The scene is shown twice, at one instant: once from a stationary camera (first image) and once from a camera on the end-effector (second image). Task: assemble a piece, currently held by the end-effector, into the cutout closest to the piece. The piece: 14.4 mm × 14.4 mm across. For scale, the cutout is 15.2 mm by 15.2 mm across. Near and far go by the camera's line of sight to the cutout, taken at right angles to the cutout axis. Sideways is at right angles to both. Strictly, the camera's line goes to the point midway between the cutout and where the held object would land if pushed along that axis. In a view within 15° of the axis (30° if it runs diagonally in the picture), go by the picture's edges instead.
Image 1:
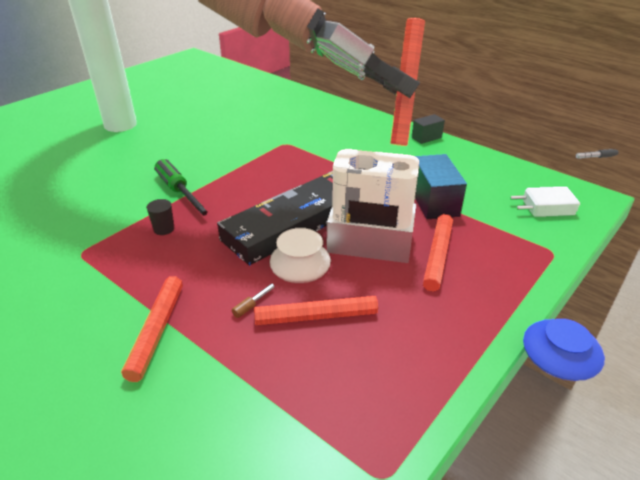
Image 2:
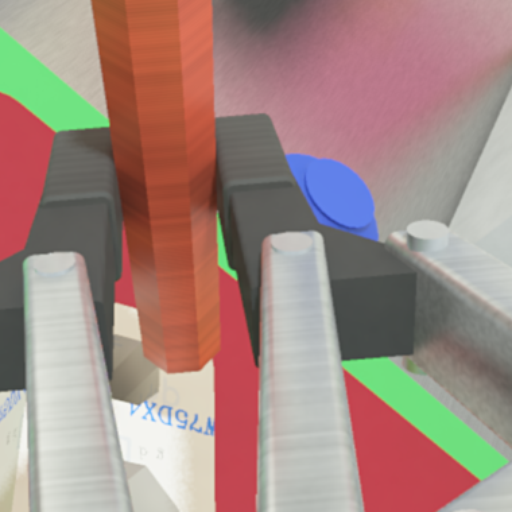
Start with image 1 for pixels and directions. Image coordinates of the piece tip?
(398, 145)
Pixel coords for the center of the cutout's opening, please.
(400, 166)
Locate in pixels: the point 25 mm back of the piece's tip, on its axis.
(402, 114)
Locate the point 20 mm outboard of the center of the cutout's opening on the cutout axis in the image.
(402, 145)
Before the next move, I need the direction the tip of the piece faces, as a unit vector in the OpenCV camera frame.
[-0.12, 0.98, 0.14]
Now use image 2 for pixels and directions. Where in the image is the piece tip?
(181, 341)
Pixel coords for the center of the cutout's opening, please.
(126, 369)
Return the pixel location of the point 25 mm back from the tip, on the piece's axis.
(174, 263)
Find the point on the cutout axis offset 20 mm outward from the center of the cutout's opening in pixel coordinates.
(171, 324)
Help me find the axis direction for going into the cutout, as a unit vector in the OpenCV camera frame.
[-0.47, 0.54, 0.70]
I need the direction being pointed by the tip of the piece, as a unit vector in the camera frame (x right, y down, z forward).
[0.04, 0.63, 0.78]
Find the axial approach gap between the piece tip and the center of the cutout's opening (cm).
2.07
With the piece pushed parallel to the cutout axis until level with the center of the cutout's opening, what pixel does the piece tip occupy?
(133, 386)
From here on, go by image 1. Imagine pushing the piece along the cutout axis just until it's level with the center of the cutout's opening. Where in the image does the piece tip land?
(396, 166)
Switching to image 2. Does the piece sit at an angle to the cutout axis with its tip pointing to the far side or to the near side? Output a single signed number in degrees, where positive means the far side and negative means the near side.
19
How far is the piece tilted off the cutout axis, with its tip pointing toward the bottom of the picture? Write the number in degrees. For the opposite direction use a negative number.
25
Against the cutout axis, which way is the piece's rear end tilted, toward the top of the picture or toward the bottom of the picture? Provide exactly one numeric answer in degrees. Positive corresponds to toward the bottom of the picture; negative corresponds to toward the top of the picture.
-25
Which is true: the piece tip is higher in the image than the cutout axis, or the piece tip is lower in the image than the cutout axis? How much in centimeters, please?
0.35 cm lower
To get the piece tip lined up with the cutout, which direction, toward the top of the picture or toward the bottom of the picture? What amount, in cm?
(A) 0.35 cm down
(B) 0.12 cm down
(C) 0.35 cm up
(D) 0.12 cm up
C
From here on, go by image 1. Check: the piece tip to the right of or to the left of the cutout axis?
left
